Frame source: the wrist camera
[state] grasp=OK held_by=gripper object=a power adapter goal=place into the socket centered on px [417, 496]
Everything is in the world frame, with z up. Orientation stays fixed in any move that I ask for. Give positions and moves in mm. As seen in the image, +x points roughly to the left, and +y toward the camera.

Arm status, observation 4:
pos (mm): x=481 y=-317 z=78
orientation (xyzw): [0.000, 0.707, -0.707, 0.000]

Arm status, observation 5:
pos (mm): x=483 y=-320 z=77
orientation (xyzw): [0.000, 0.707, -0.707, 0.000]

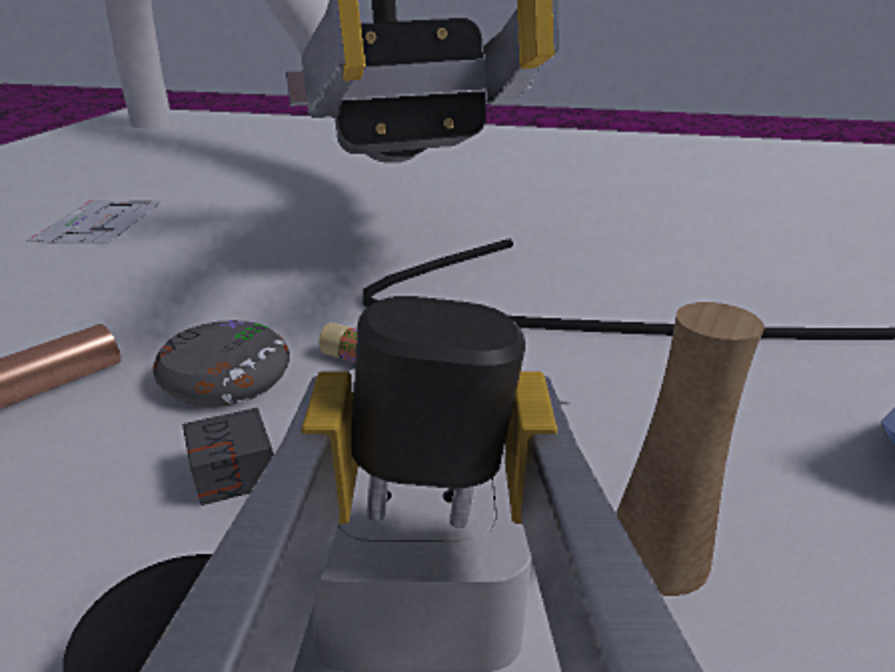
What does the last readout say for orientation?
[0.000, 0.707, -0.707, 0.000]
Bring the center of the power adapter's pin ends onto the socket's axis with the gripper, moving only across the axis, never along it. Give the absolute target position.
x=484 y=-338 z=77
